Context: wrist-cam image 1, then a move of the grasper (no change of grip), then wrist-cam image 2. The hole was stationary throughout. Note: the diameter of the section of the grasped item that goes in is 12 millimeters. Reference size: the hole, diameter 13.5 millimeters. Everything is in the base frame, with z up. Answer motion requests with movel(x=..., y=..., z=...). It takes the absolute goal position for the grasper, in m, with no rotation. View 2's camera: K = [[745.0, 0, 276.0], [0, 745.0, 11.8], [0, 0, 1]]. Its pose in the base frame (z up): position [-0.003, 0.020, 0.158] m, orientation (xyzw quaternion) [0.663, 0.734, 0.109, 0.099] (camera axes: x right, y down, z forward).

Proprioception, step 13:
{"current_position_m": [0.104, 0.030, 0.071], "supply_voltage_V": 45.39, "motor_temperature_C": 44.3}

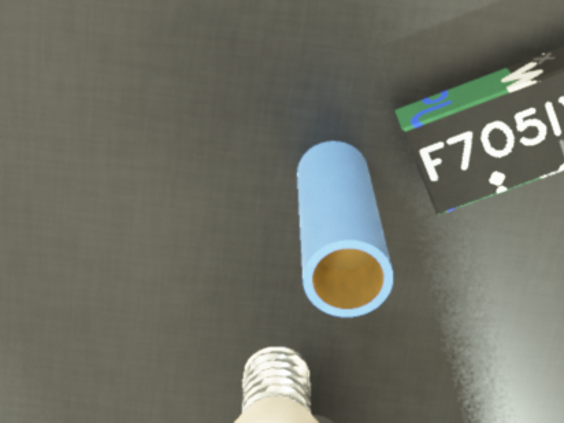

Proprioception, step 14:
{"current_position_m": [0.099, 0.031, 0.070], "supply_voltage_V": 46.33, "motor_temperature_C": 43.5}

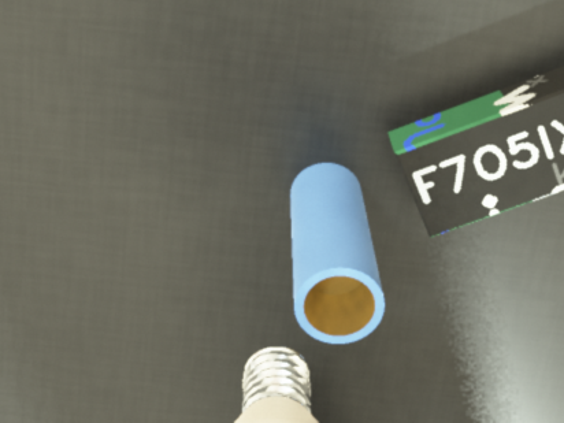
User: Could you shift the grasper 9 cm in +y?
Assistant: movel(x=0.099, y=0.121, z=0.070)

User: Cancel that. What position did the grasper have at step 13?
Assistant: [0.104, 0.030, 0.071]

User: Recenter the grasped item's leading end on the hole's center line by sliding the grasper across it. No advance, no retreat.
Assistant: movel(x=0.090, y=0.042, z=0.070)

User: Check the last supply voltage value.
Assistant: 46.33 V
